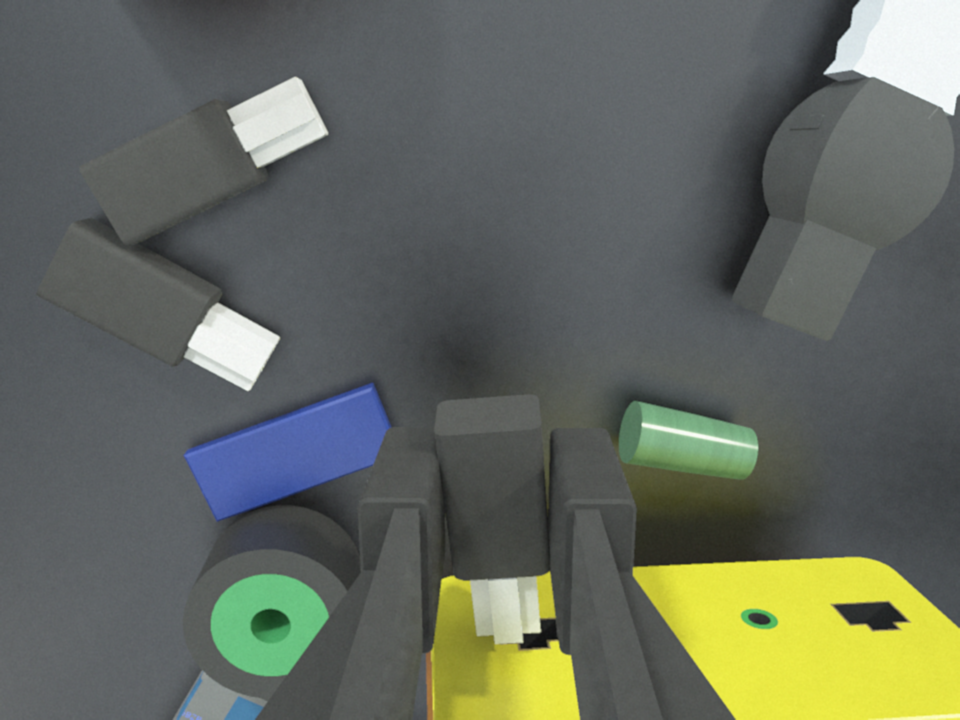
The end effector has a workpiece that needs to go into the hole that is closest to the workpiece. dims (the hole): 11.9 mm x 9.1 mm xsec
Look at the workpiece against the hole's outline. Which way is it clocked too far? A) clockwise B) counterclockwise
A
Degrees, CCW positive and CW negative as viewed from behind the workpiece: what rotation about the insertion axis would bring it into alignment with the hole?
6°
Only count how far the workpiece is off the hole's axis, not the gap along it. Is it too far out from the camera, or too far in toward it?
Too far in toward the camera, 5 mm.
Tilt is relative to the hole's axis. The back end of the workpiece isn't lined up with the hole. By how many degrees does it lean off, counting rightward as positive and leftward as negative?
-4°
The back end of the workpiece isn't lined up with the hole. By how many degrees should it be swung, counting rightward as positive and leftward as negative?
+4°
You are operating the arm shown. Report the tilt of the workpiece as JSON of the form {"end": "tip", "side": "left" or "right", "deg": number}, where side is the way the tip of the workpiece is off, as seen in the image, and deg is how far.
{"end": "tip", "side": "right", "deg": 4}
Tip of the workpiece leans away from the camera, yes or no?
Yes
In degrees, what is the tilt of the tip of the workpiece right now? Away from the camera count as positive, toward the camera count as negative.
+10°
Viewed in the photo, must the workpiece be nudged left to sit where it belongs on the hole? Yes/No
No
